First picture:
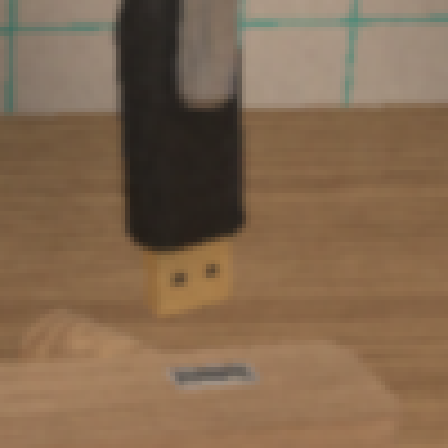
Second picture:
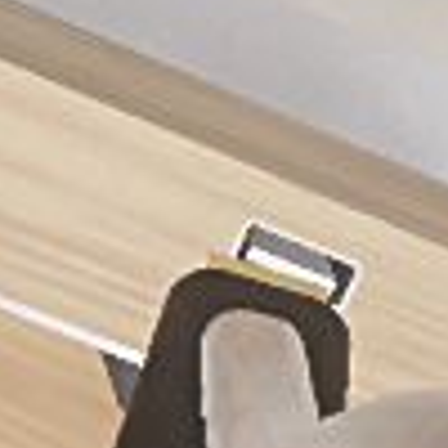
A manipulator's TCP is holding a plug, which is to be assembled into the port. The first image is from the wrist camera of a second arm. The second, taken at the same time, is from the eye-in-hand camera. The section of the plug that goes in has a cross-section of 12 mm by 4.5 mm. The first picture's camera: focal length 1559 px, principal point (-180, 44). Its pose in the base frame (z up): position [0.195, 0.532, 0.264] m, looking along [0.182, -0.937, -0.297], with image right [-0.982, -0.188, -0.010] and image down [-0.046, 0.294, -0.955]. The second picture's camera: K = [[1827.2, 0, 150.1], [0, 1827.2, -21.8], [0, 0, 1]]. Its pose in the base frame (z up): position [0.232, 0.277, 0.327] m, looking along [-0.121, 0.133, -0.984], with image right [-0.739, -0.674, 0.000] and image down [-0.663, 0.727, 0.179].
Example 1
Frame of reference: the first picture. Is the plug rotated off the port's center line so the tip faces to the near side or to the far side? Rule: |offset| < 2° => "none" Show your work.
If it were straight, the plug would be seen about 64° from end-on
It's seen about 59° from end-on
Its back end leans 64 - 59 = 5° to the near side, so its tip points to the far side
=> Far side
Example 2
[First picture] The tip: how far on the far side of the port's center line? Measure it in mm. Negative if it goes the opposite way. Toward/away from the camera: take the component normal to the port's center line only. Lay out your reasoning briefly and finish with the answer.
The first picture: tip at (189, 301), port at (213, 375)
The second picture: tip at (263, 288), port at (295, 265)
Let g be the gap along the axis, d the offset away from the first picture's camera, and s the offset to the right in the first picture
s ≈ -4.3 mm
In the first picture it looks 10.3 mm out along the axis: 0.88 g + 0.48 d = 10.3
In the second picture it looks -3.5 mm across the axis (right is positive): 0.86 d + 0.5 s = -3.5
Solving: g = 12.6 mm, d = -1.6 mm
=> -1.6
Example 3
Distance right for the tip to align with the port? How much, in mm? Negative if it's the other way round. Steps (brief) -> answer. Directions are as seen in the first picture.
Tip at (189, 301), port at (213, 375)
Gap along the axis ≈ 12.6 mm
Pushed straight in, it lands at (184, 377)
Its miss has a component of 29.1 px left
Scale that way ≈ 6.82 px/mm
Offset = 29.1 / 6.82 = 4.3 mm
=> +4.3
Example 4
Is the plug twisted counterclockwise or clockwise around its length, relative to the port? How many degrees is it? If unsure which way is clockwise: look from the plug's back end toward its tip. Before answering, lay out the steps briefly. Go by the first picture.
Across its tip, its midline runs from (152, 311) to (225, 291)
Matched to the port, that would run from (150, 308) to (227, 294)
So it's rolled about 8° counterclockwise
=> Counterclockwise, 8°
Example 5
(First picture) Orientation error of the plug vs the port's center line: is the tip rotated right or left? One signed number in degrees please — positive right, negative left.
+5
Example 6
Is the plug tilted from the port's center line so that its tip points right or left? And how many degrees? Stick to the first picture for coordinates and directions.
Right, 5°
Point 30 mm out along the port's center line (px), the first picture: (226, 192)
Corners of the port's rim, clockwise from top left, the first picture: (168, 370), (245, 364), (258, 380), (180, 386)
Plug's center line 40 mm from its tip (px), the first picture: (178, 53)
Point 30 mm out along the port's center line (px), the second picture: (321, 379)
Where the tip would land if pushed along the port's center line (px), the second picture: (256, 246)
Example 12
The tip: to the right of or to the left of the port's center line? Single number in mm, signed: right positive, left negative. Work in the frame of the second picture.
-3.6
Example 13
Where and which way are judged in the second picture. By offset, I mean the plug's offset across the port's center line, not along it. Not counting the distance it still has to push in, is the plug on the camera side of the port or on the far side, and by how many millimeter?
On the camera side, 2.8 mm.
